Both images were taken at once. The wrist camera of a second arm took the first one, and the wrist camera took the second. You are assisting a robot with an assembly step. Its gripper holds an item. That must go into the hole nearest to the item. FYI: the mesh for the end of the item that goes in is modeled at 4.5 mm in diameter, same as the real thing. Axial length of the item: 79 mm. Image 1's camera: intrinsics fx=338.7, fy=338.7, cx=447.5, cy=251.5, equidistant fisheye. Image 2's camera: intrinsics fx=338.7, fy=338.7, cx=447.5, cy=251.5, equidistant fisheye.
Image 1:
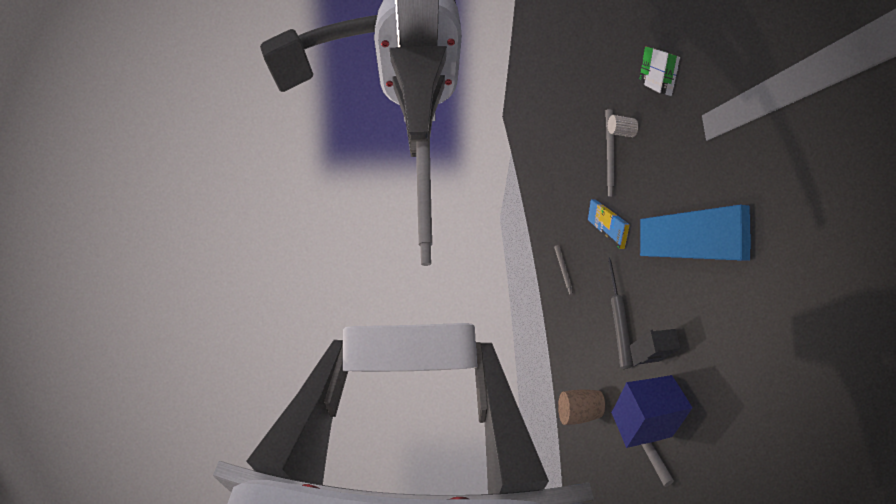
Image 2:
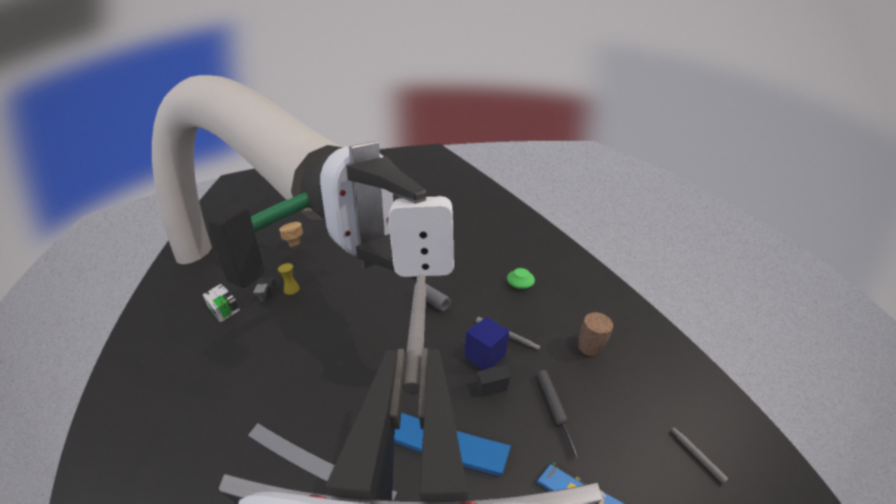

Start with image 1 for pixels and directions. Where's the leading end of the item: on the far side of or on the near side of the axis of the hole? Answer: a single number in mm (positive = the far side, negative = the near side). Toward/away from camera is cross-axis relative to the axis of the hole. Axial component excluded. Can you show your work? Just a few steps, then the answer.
Image 1: leading end at [426, 264], hole at [424, 331]
Image 2: leading end at [421, 277], hole at [424, 251]
Let g be the gap along the axis, d the offset away from image 1's camera, and s the offset to the right in image 1
s ≈ 1.6 mm
In image 1 it looks 28.7 mm out along the axis: 0.99 g - 0.13 d = 28.7
In image 2 it looks -0.4 mm across the axis (right is positive): 0.99 d + 0.15 s = -0.4
Solving: g = 28.9 mm, d = -0.6 mm
Final answer: -0.6
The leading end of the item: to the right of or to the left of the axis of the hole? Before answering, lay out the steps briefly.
Leading end at [426, 264], hole at [424, 331]
Gap along the axis ≈ 28.8 mm
Pushed straight in, it lands at [428, 331]
Its miss has a component of 3.9 px right
Scale that way ≈ 2.45 px/mm
Offset = 3.9 / 2.45 = 1.6 mm
Final answer: right
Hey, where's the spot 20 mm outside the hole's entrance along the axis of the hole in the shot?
[423, 284]
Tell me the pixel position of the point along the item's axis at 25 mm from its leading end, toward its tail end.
[424, 212]
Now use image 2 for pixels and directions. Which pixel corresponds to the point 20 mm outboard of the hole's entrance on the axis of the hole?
[422, 267]
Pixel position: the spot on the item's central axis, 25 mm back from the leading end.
[418, 304]
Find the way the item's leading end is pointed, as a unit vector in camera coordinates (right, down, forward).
[-0.02, -0.46, 0.89]
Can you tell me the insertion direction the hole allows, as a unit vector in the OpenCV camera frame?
[-0.02, -0.46, 0.89]
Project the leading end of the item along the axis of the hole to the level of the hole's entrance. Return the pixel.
[423, 253]
